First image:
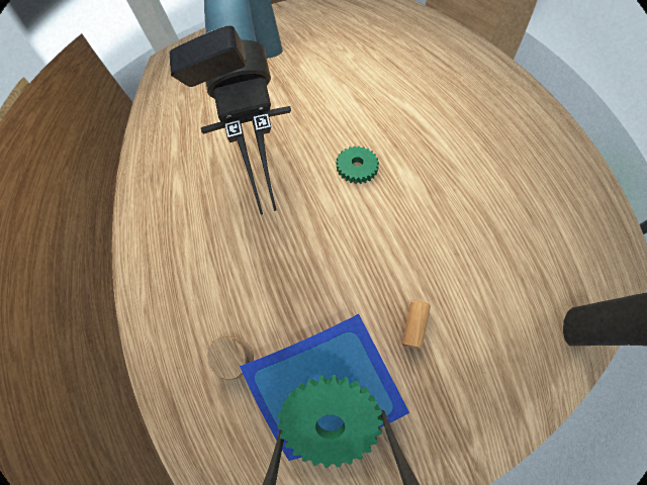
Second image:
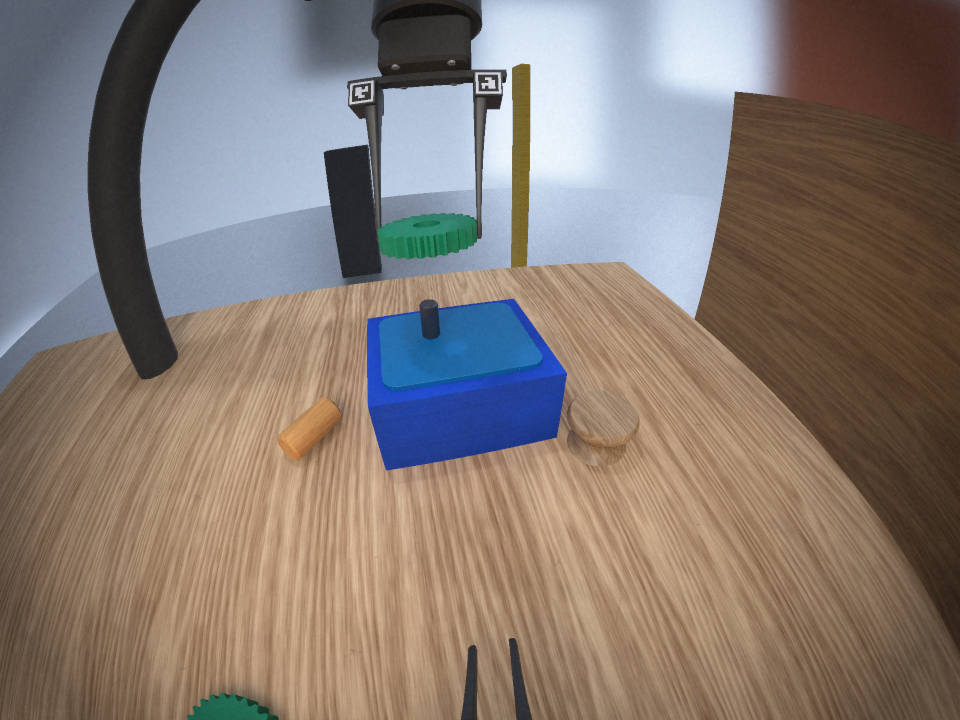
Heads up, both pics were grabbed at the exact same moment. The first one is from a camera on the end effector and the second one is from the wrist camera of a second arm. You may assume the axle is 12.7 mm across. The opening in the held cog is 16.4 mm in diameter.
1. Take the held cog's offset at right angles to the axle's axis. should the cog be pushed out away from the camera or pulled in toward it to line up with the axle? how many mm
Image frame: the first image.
pushed out away from the camera, 5 mm
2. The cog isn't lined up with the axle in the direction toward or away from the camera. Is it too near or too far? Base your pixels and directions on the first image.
Too near
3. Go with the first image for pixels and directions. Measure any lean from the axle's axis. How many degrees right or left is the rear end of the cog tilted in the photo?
2° right.
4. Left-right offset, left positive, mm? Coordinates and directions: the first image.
6 mm
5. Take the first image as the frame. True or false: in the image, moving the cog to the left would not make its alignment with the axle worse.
False
